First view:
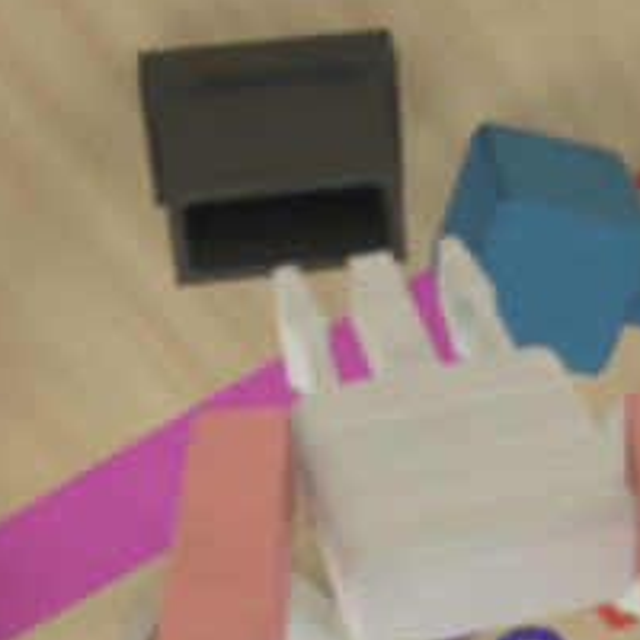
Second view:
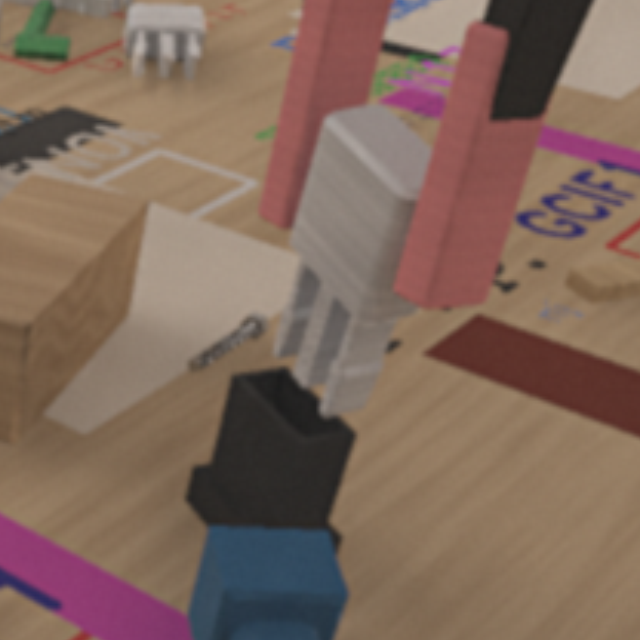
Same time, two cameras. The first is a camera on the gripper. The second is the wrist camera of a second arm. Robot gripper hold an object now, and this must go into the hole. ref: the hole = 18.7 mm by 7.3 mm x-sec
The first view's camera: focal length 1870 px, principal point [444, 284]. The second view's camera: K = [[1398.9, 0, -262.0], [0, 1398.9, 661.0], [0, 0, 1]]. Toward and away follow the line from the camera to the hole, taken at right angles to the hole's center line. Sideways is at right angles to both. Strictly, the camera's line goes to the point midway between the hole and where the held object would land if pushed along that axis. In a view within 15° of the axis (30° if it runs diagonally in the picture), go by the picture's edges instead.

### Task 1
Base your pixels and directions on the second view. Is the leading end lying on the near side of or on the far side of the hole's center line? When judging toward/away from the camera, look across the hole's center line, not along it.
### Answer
near side
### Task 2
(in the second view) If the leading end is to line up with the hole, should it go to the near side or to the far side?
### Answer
far side
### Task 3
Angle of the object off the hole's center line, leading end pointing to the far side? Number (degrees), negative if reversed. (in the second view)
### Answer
+8
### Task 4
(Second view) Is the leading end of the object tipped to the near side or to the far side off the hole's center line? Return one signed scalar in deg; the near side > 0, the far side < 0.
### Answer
-8
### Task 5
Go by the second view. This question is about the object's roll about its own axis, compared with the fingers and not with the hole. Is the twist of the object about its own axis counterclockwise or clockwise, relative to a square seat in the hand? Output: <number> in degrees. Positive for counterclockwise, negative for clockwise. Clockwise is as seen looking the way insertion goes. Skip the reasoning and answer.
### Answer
-1
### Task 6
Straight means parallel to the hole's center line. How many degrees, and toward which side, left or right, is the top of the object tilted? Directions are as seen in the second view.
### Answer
2 degrees, right
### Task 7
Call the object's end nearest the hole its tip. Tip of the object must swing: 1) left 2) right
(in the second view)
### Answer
2
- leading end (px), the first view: [369, 284]
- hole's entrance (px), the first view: [288, 228]
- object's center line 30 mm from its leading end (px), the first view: [466, 505]
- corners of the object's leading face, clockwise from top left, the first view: [275, 269], [457, 236], [459, 298], [281, 331]
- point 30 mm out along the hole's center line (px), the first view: [315, 419]
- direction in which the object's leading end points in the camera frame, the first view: [-0.27, -0.55, 0.79]
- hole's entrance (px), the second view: [292, 403]
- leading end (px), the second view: [317, 379]
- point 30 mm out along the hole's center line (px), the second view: [342, 225]
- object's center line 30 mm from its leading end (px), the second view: [375, 206]
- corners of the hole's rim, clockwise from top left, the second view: [242, 377], [282, 370], [345, 430], [303, 437]
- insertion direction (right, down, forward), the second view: [0.02, 0.74, 0.67]
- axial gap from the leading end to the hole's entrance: 8.3 mm
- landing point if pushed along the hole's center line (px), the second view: [304, 425]
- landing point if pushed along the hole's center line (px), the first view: [359, 237]
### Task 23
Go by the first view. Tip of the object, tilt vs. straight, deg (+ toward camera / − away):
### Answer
5°
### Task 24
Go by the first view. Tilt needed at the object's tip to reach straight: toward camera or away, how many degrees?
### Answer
Away, 5°
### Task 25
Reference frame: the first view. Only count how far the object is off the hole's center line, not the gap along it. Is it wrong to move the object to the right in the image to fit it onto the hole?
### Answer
Yes
